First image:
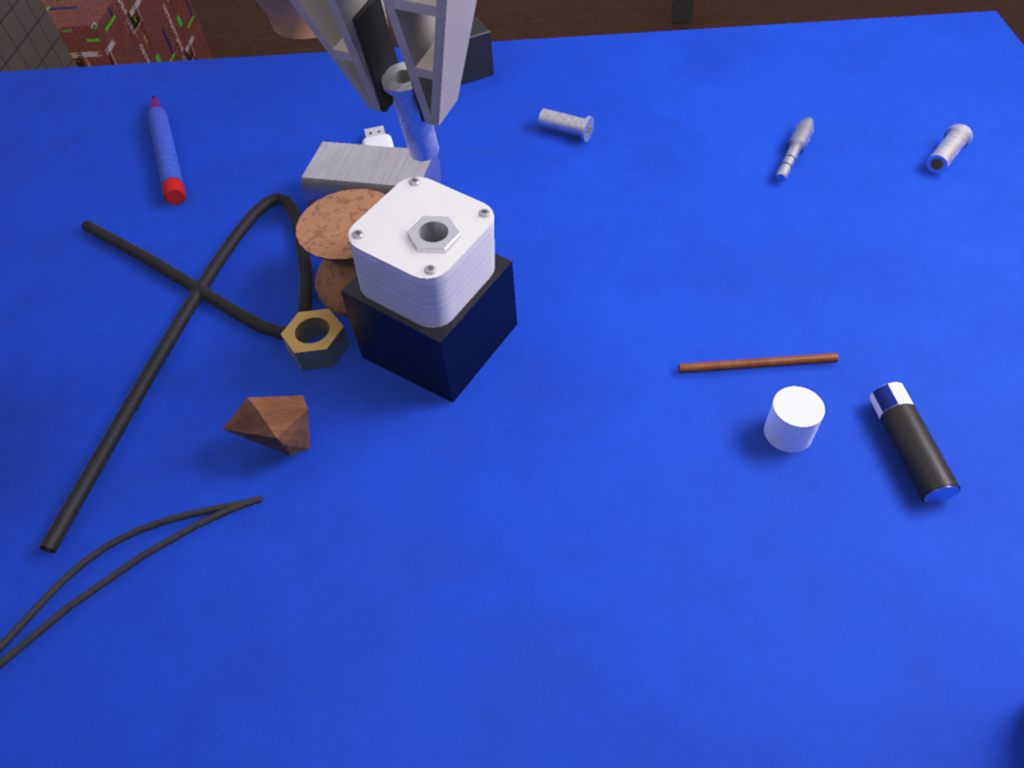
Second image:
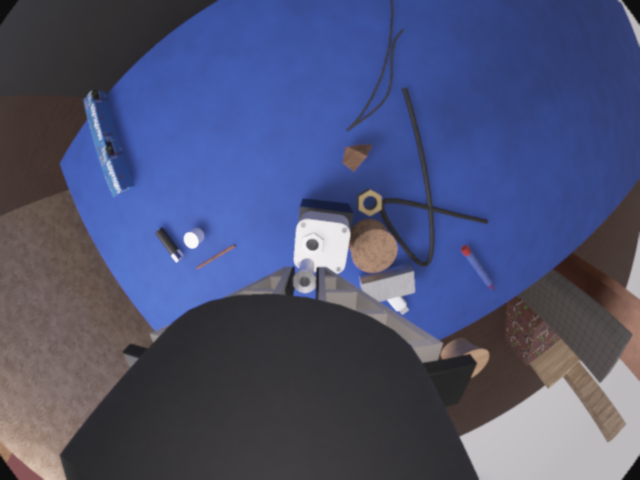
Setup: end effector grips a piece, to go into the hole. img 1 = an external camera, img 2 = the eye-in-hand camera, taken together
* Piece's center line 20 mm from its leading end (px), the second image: (305, 275)
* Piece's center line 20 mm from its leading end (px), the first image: (411, 104)
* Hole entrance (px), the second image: (312, 244)
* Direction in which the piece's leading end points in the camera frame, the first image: [0.12, 0.51, 0.85]
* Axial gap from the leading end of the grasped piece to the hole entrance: 3.89 cm
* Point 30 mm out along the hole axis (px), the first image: (427, 171)
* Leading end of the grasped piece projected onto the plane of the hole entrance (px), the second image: (312, 244)
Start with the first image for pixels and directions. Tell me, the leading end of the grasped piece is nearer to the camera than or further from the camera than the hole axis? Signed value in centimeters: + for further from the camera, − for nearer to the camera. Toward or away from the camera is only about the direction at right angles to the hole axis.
0.02
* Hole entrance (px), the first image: (433, 231)
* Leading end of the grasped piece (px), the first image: (424, 150)
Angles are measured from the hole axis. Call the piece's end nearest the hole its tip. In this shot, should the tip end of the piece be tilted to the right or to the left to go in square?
It should be tilted to the left.
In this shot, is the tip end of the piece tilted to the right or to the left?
It's tilted to the right.
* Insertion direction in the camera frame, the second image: [0.07, -0.35, 0.93]
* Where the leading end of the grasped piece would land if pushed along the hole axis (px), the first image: (432, 231)
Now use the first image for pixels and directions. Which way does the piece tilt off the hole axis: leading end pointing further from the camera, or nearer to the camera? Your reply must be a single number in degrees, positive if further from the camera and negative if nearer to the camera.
4
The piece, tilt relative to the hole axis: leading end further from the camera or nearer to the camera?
Further
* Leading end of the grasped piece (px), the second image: (307, 264)
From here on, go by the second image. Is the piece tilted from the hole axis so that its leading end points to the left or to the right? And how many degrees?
2° left
